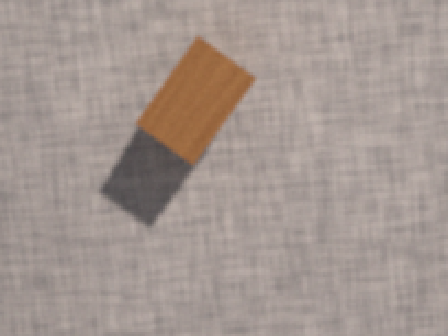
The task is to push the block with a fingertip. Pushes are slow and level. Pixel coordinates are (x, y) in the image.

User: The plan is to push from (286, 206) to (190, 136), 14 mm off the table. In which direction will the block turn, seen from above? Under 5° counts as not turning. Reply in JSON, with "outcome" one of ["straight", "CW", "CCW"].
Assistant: {"outcome": "CW"}

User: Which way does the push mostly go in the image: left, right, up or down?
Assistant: left
